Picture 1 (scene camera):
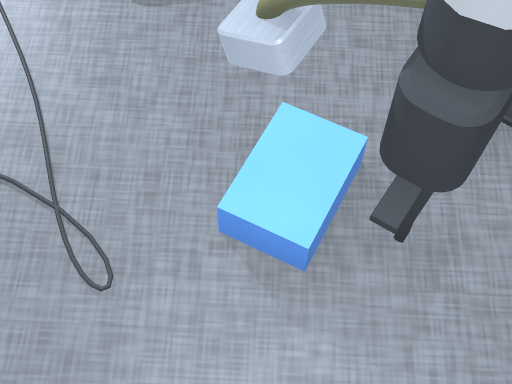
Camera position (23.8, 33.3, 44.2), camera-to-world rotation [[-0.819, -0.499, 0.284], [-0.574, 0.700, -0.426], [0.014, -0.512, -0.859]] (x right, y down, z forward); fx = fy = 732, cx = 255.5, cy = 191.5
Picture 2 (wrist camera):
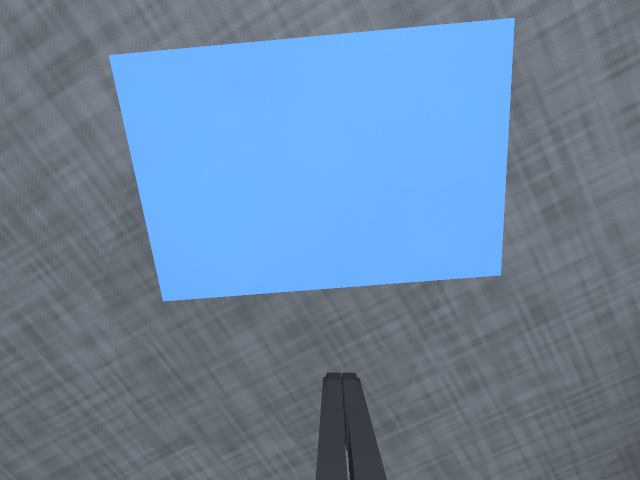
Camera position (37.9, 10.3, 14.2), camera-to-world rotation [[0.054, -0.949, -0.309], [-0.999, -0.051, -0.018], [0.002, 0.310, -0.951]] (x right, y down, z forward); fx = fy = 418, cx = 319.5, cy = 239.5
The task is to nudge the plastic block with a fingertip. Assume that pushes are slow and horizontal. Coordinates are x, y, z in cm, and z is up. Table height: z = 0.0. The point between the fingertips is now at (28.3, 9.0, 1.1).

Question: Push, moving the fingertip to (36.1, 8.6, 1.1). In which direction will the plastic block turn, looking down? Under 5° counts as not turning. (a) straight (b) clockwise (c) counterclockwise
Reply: c

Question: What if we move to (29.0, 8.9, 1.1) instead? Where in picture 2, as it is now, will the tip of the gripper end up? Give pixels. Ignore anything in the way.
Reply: (345, 364)

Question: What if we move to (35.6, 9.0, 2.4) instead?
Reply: (360, 192)
